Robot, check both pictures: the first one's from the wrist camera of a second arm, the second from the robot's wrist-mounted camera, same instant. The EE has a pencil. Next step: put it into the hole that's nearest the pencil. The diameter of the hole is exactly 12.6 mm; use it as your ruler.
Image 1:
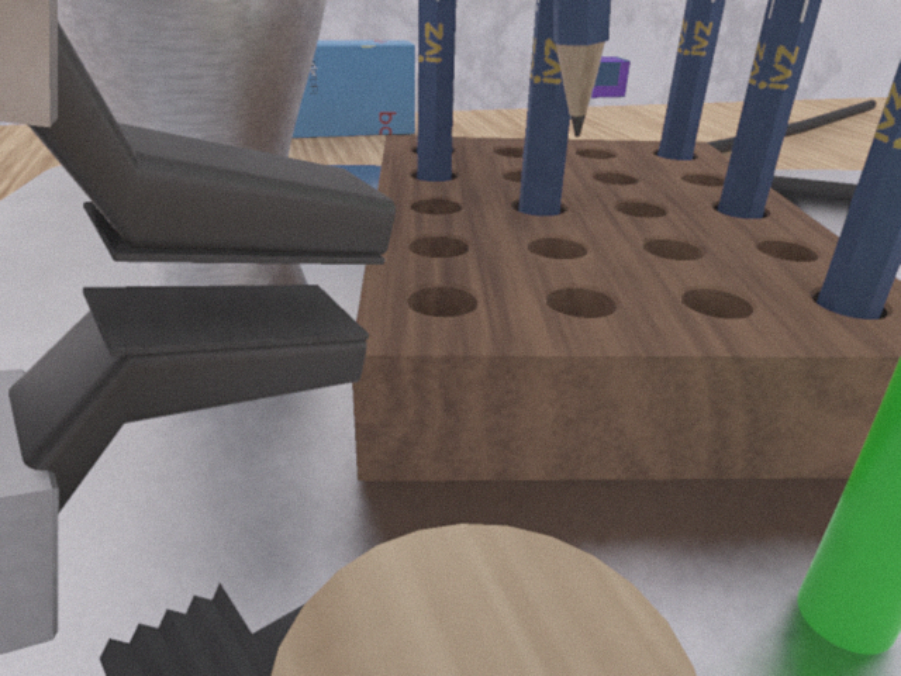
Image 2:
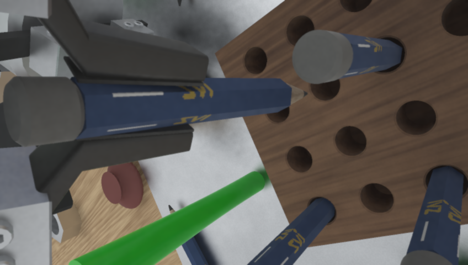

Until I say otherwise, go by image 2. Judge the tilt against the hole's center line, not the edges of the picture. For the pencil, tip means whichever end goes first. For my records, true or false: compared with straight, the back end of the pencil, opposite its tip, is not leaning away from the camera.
False

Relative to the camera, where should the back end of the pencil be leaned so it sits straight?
Toward the camera

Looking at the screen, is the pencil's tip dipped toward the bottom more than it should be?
Yes

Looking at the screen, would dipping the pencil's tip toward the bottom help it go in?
No

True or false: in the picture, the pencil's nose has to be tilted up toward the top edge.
True

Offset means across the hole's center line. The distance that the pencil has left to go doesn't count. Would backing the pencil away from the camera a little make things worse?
No

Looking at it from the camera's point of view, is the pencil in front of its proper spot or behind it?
front

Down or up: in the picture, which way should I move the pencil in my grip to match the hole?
up
